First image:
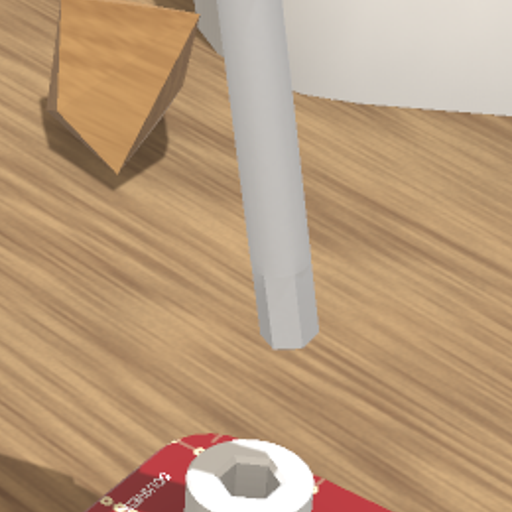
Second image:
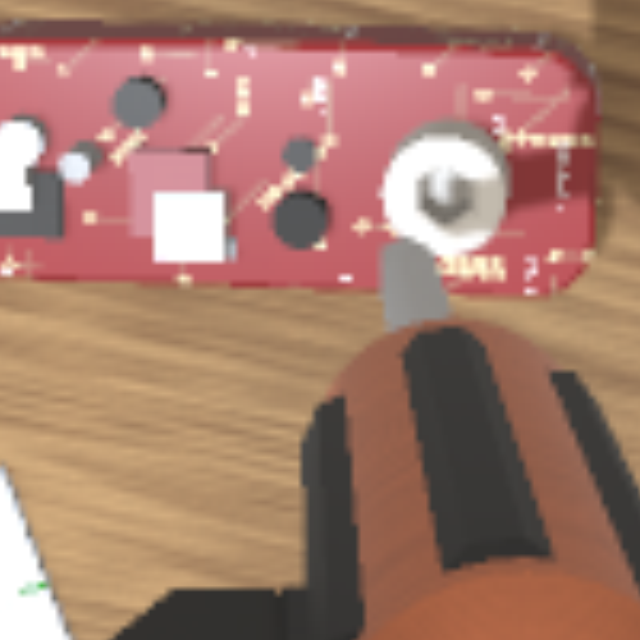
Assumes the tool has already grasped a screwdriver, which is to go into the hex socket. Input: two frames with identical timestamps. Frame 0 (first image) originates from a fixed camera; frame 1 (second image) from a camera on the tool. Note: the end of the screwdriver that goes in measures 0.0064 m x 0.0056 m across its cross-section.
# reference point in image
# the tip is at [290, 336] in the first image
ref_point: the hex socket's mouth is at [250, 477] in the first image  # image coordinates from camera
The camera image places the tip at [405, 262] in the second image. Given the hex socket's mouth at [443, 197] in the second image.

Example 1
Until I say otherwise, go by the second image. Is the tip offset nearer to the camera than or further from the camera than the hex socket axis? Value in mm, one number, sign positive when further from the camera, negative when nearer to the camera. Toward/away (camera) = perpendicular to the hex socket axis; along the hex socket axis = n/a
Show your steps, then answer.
The second image: tip at [405, 262], hex socket at [443, 197]
The first image: tip at [290, 336], hex socket at [250, 477]
Let g be the gap along the axis, d the offset away from the second image's camera, and s the offset to the right in the second image
s ≈ -2.0 mm
In the second image it looks 7.9 mm out along the axis: 0.28 g + 0.96 d + 0.01 s = 7.9
In the first image it looks 15.6 mm out along the axis: 0.77 g + 0.44 d + 0.46 s = 15.6
Solving: g = 20.1 mm, d = 2.4 mm
Answer: 2.4
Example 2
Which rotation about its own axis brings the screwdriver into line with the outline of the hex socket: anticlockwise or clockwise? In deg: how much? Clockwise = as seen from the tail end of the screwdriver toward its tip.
0°
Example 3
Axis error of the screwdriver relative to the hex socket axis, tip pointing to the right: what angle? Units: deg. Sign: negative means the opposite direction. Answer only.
-7
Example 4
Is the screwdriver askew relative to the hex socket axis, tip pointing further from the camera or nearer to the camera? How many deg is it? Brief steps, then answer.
Tip at [405, 262]
50 mm back along its center line: [436, 390]
If it were straight, that would be at [352, 436]
The difference has a component of 65.1 px nearer to the camera
At about 10.77 px/mm, that's 65.1 / 10.77 = 6.0 mm
Its tail end leans asin(6.0 / 50) = 7° that way, so its tip points further from the camera
Answer: Further, 7°
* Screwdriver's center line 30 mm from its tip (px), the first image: [261, 98]
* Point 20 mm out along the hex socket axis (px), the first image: [261, 335]
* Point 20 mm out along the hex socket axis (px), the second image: [429, 247]
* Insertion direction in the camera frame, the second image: [0.14, -0.43, 0.89]
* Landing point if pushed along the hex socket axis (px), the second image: [421, 211]
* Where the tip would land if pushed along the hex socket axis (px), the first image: [277, 478]
